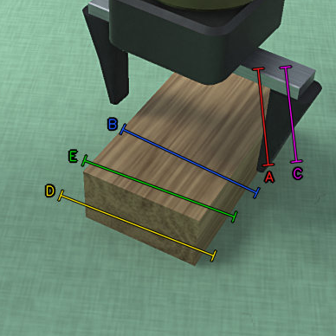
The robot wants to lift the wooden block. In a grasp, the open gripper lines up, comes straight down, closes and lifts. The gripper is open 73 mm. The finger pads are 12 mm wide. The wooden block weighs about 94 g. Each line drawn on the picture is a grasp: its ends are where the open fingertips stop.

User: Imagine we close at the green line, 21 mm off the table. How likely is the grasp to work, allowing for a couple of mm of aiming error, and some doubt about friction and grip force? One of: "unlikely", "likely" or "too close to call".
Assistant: likely
